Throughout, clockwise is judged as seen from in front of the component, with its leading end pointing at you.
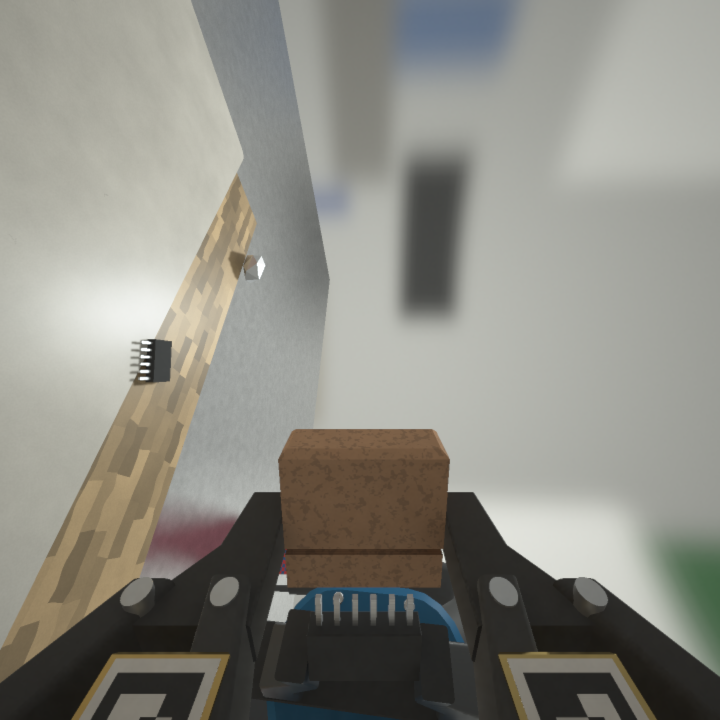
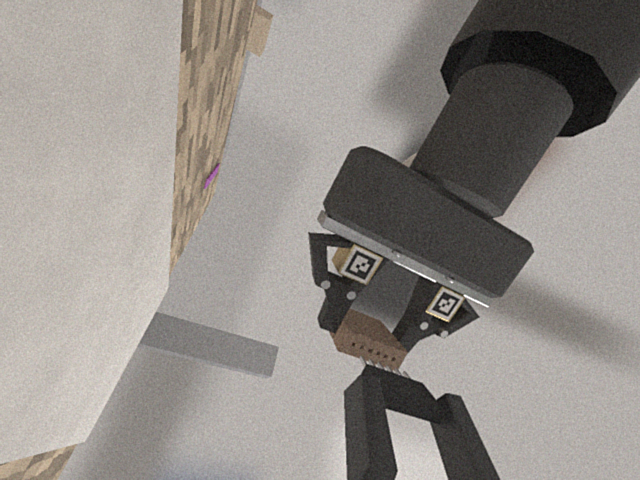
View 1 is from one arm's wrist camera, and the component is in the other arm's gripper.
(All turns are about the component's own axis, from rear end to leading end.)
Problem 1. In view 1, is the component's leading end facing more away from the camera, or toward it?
Toward
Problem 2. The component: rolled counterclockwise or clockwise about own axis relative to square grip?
Counterclockwise
